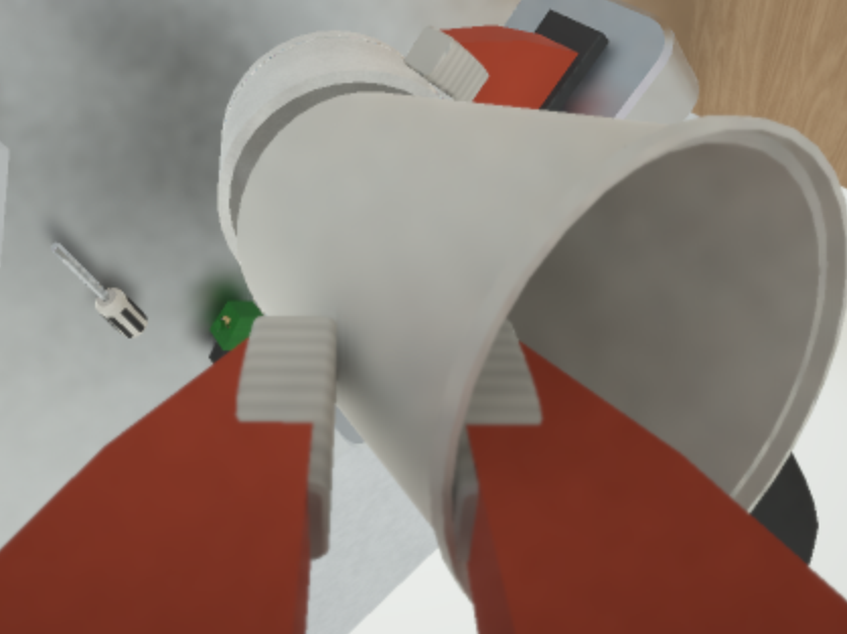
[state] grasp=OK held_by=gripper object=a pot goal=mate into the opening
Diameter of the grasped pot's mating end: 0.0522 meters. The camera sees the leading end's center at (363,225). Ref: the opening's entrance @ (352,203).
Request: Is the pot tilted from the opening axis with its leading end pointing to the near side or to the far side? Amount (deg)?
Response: far side, 6°

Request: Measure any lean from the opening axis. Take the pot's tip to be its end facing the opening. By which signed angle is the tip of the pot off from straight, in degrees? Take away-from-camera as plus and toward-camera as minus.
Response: +6°

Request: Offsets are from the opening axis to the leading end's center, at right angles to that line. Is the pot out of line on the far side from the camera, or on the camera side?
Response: On the camera side, 3 mm.

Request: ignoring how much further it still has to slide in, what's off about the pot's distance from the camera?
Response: it's too close

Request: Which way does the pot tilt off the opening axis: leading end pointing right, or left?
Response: left

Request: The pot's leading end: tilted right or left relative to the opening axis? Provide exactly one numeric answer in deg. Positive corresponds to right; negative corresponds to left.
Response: -20

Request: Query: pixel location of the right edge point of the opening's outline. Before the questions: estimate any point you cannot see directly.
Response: (468,163)

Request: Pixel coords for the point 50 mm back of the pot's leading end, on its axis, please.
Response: (536,323)

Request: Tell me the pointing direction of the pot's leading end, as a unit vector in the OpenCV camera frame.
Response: [-0.44, -0.29, 0.85]

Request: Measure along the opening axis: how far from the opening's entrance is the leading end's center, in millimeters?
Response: 15 mm

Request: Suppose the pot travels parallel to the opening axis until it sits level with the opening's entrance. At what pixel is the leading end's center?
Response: (351,192)
